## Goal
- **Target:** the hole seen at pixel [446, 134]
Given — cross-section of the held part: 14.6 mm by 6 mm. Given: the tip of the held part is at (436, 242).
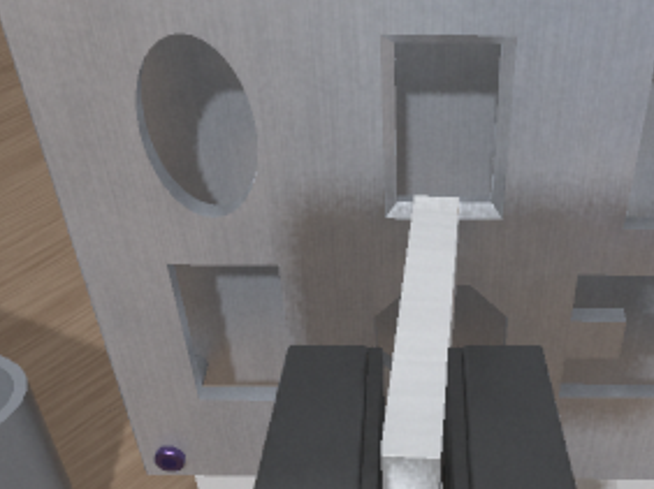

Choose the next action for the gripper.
Swing the held part's back end 3° to the right, pivoting on its leading end. Shift the held part 15.2 mm nearer to the camera. Then push it straight in.
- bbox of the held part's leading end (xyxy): [414, 195, 459, 286]
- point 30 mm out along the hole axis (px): (449, 272)
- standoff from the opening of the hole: 1.6 mm
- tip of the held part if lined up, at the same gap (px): (446, 140)
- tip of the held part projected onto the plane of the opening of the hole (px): (435, 236)
